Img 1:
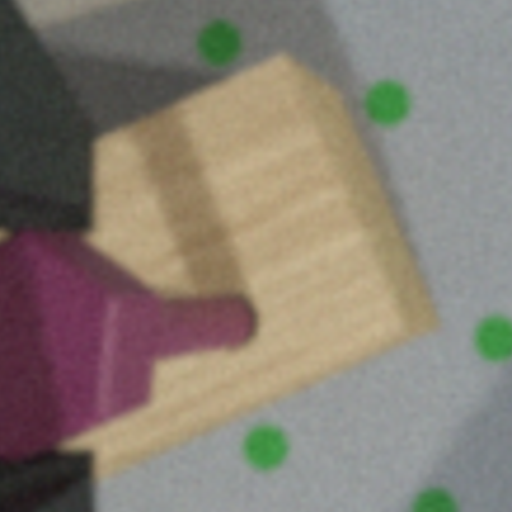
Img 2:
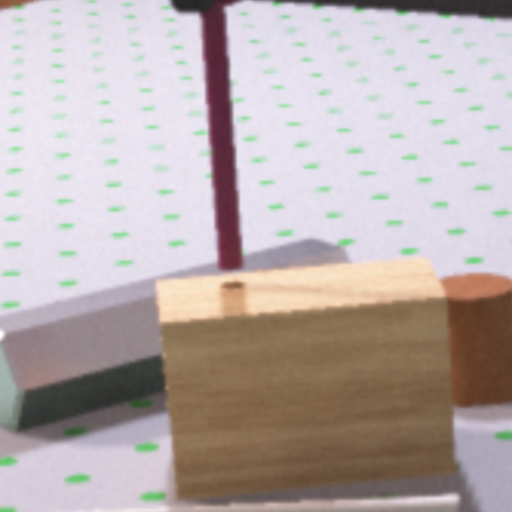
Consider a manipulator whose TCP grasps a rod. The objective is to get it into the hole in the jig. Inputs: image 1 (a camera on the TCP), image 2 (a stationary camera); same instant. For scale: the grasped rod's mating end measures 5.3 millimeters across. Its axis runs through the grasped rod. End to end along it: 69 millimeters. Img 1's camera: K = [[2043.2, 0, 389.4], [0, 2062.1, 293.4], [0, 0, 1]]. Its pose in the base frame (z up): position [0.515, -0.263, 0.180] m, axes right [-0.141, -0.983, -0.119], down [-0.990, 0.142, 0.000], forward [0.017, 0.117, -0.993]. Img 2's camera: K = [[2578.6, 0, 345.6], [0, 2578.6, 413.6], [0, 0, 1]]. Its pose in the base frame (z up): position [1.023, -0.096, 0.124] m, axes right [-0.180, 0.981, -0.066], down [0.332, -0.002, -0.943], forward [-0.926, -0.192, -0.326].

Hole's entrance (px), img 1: [230, 320]
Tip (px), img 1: [225, 321]
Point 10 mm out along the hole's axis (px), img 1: [210, 322]
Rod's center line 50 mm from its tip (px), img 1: [88, 337]
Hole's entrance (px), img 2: [233, 285]
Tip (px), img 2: [230, 267]
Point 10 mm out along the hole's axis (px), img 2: [229, 239]
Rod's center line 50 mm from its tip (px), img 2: [214, 29]
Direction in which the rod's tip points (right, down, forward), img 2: [0.05, 0.95, 0.32]
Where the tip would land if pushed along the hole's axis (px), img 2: [232, 285]
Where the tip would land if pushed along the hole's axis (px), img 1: [233, 321]
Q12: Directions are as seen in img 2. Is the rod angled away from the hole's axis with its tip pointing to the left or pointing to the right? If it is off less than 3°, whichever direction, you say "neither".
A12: neither
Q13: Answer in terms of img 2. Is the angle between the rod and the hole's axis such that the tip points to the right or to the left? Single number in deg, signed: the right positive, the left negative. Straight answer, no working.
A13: -1
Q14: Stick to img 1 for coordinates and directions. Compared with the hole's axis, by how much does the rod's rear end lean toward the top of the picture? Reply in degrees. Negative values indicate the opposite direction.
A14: -1
